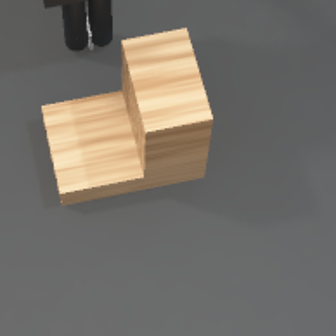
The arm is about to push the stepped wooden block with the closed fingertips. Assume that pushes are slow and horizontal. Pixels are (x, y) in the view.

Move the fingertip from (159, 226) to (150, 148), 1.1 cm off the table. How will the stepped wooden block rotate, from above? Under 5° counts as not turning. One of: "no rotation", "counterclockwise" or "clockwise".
no rotation
